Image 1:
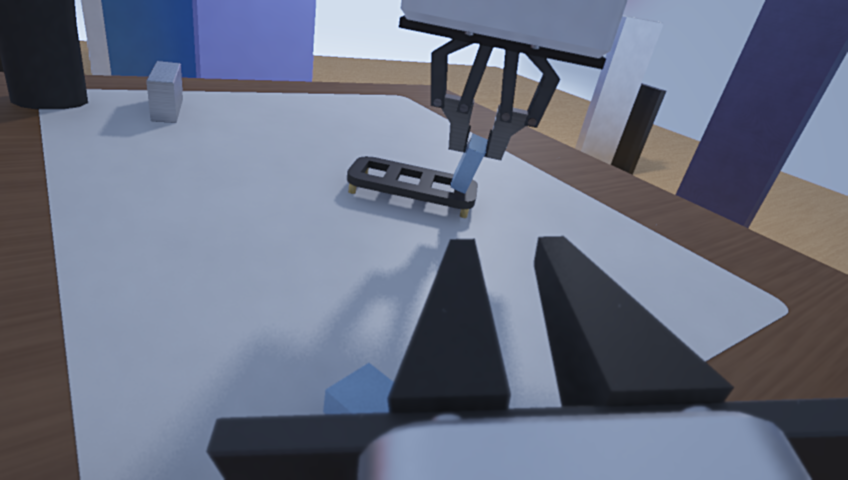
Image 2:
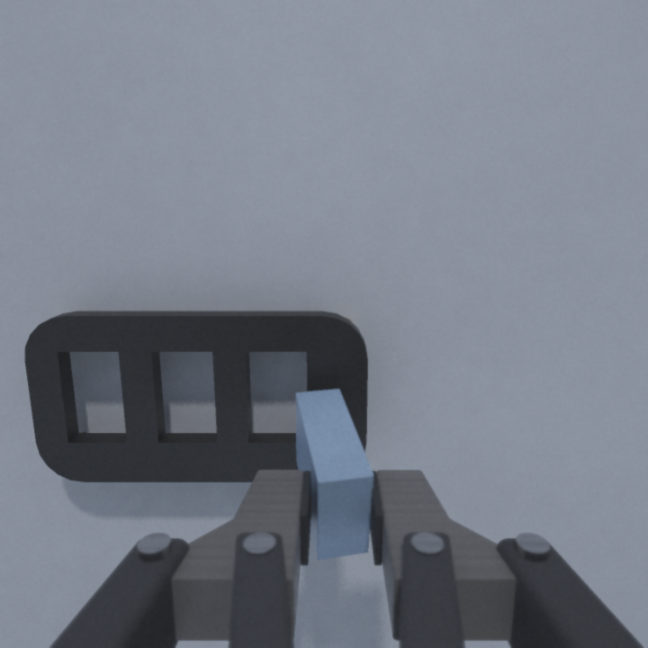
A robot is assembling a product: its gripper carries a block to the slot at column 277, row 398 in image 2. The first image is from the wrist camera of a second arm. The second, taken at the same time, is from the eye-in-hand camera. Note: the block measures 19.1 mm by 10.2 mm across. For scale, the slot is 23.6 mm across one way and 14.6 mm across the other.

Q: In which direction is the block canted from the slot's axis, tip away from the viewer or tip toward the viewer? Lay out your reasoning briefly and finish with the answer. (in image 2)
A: Tip at (317, 424)
20 mm back along its center line: (334, 483)
If it were straight, that would be at (314, 467)
The difference has a component of 14.4 px away from the viewer
At about 4.53 px/mm, that's 14.4 / 4.53 = 3.2 mm
Its back end leans asin(3.2 / 20) = 9° that way, so its tip points toward the viewer
Final answer: toward

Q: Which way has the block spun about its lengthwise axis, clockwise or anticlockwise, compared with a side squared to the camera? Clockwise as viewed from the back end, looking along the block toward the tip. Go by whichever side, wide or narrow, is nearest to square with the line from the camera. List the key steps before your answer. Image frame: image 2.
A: Across its tip, its midline runs from (296, 427) to (338, 422)
Square to the camera, that would run from (296, 431) to (337, 418)
So it's rolled about 14° clockwise
Final answer: clockwise

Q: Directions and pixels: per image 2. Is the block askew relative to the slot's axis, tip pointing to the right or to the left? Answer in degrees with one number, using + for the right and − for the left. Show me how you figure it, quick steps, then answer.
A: Tip at (317, 424)
20 mm back along its center line: (334, 483)
If it were straight, that would be at (314, 467)
The difference has a component of 22.2 px to the right
At about 4.96 px/mm, that's 22.2 / 4.96 = 4.5 mm
Its back end leans asin(4.5 / 20) = 13° that way, so its tip points to the left
Final answer: -13

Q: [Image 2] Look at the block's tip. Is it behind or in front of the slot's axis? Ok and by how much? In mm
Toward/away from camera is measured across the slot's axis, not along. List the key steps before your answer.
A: Image 2: tip at (317, 424), slot at (277, 398)
Image 1: tip at (459, 182), slot at (443, 183)
Let g be the gap along the axis, d the offset away from image 2's camera, and s the offset to the right in image 2
s ≈ 10.6 mm
In image 2 it looks 3.6 mm out along the axis: 0.38 g + 0.92 d - 0.1 s = 3.6
In image 1 it looks 2.2 mm out along the axis: 0.93 g - 0.36 d - 0.07 s = 2.2
Solving: g = 4.4 mm, d = 3.2 mm
Final answer: 3.2 mm behind

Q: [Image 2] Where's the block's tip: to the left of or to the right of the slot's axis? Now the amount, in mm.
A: 10.6 mm right

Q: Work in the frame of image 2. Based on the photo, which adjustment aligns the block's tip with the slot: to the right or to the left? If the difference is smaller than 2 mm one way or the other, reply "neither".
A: left
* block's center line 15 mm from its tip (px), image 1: (468, 163)
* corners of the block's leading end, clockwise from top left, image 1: (454, 172), (468, 178), (465, 193), (450, 187)
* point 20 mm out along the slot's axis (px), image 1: (449, 153)
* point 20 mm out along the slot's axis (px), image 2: (267, 434)
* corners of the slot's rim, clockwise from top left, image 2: (245, 352), (306, 352), (307, 442), (248, 442)
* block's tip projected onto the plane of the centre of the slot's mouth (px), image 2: (317, 417)
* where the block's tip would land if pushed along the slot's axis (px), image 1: (458, 189)
